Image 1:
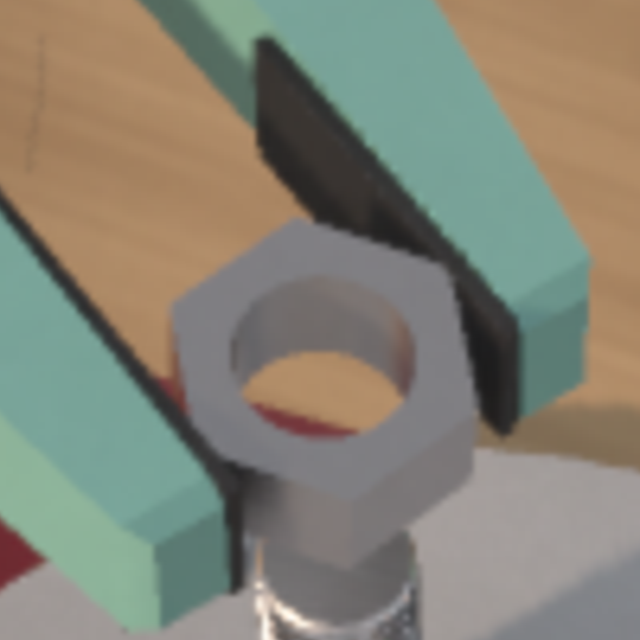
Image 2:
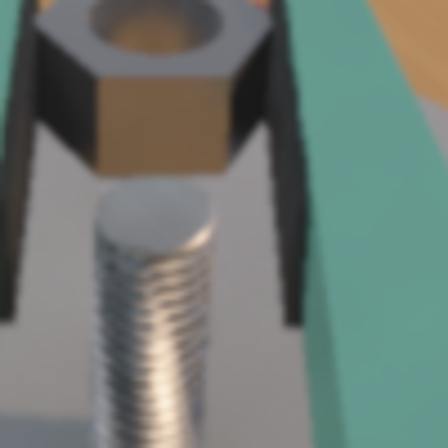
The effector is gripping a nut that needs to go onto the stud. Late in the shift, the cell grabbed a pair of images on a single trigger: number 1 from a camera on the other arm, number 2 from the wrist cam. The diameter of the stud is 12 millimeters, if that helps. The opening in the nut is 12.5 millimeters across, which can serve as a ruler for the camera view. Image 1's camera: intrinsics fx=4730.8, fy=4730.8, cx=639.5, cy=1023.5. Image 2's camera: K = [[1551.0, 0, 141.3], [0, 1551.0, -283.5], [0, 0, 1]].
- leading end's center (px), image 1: [320, 430]
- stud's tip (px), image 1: [336, 560]
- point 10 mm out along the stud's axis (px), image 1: [332, 485]
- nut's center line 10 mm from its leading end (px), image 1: [323, 358]
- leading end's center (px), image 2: [151, 117]
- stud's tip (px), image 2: [155, 210]
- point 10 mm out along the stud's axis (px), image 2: [159, 126]
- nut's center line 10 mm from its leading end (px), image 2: [155, 21]
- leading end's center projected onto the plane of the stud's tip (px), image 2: [147, 228]
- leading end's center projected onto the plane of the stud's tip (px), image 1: [326, 530]
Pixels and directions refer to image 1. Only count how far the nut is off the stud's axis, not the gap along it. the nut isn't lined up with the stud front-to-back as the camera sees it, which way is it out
back, away from the camera
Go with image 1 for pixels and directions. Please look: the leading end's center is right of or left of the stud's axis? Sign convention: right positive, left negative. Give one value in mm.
-0.6
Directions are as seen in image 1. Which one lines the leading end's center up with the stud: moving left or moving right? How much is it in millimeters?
right, 0.6 mm
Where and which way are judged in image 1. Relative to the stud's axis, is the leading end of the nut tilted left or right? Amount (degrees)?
left, 3°
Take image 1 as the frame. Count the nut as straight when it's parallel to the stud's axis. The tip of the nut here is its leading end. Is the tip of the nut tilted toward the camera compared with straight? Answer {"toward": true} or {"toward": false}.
{"toward": false}
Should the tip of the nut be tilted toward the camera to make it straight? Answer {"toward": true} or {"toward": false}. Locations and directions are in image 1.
{"toward": true}
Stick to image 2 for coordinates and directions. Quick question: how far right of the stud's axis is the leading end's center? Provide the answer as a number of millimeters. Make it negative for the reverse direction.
-0.8
